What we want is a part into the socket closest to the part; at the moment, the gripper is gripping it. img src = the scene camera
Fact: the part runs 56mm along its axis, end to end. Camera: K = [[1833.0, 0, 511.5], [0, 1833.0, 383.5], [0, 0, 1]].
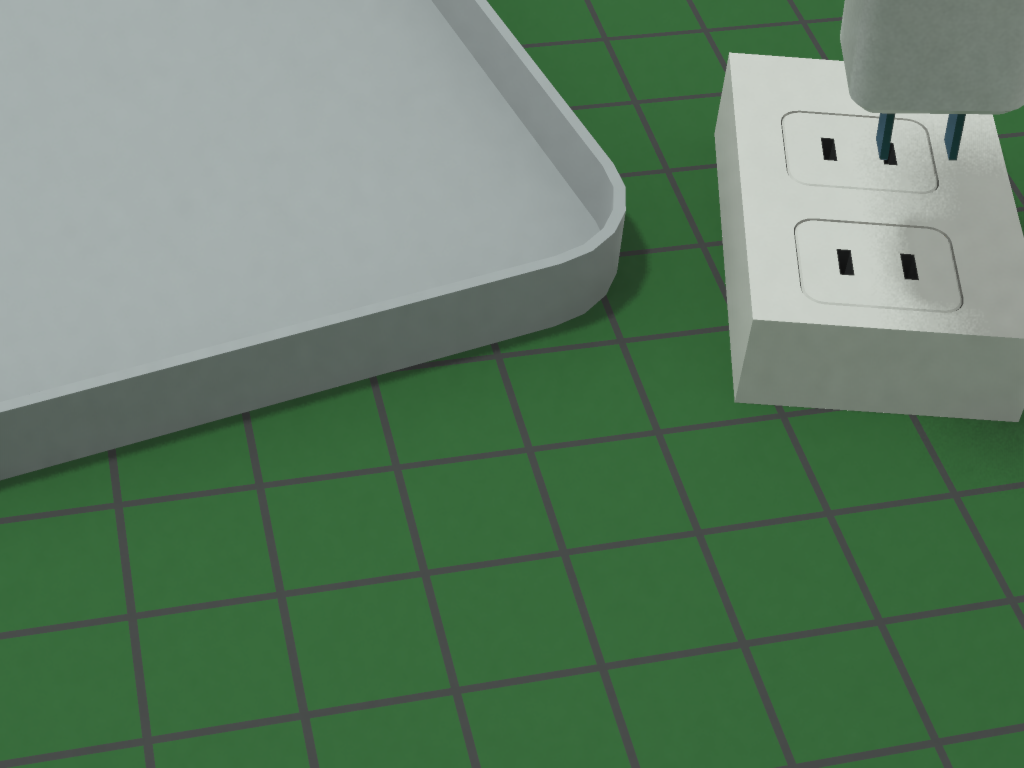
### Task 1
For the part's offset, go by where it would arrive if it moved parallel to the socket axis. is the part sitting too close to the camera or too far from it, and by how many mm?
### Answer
too far from the camera, 0.8 mm

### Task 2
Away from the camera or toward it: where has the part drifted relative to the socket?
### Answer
Away from it

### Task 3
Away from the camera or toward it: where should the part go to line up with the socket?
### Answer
Toward it

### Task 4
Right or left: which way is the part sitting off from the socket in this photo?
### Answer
right

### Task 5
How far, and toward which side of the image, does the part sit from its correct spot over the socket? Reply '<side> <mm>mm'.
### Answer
right 1.2mm

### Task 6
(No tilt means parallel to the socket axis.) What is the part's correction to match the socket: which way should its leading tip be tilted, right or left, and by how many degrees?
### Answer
Left, 4.4 degrees

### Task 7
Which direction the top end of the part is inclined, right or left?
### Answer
It is inclined to the left.
